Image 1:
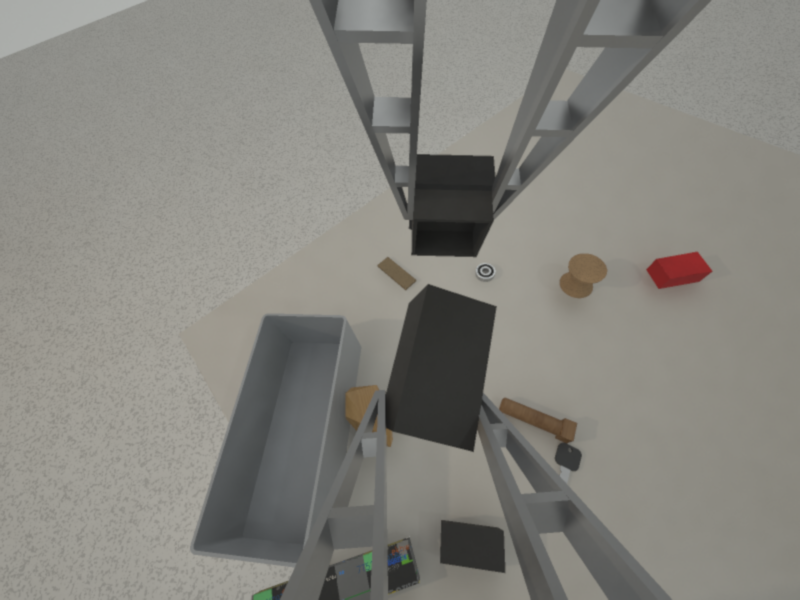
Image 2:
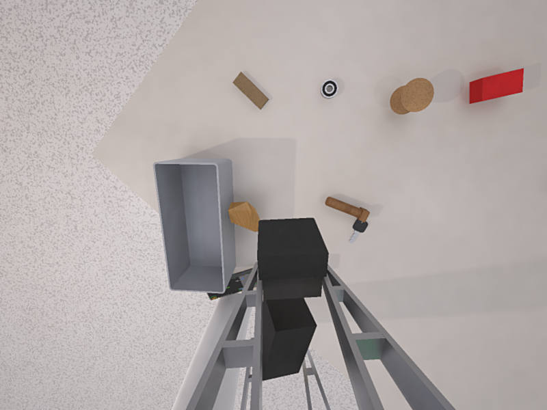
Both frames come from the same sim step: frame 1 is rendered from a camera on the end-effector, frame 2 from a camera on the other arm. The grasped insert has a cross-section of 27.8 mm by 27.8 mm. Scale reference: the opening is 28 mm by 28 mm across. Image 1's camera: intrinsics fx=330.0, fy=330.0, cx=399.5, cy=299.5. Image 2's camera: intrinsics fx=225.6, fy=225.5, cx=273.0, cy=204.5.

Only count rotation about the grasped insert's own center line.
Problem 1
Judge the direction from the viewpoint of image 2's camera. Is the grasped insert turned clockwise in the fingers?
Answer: No

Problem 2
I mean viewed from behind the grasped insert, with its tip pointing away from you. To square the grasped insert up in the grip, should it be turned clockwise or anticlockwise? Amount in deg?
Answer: 14 degrees anticlockwise

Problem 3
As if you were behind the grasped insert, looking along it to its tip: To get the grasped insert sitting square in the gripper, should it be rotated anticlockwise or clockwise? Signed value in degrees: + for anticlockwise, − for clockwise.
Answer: +14

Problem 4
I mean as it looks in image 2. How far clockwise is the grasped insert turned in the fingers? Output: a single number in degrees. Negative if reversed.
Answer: -14
